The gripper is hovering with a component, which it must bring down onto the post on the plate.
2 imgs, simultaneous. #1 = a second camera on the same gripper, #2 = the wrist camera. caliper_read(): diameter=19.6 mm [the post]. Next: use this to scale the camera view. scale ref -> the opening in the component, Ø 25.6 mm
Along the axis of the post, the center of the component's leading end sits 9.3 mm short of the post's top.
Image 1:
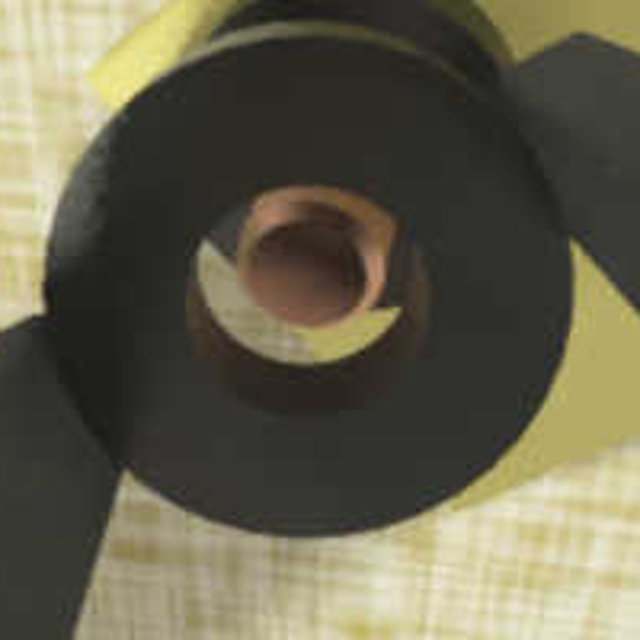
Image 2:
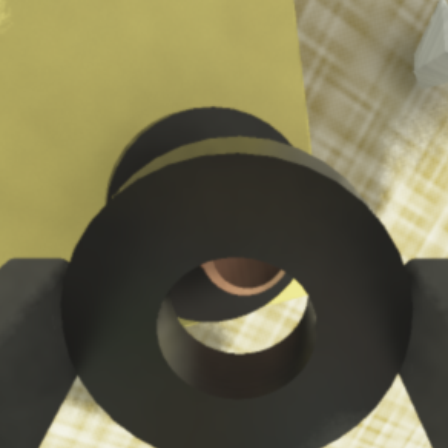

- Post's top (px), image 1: (306,275)
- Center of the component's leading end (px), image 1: (305,262)
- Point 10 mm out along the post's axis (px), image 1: (293,316)
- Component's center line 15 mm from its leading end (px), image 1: (307,304)
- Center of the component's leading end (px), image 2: (239,293)
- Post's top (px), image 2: (250,250)
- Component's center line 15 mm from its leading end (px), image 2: (237,331)
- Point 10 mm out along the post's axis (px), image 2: (264,262)
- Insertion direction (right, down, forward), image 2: [-0.26, -0.33, 0.91]
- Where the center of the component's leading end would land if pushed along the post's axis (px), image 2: (228,280)
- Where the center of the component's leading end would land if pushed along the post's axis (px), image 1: (317,225)
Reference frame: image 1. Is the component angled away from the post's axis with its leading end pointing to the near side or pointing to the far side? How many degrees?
Far side, 15°
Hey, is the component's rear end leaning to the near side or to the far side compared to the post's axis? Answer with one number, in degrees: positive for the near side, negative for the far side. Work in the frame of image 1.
15
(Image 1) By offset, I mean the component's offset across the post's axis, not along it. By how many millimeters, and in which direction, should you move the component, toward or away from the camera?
7 mm away from the camera
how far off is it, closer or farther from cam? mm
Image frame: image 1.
closer, 7 mm
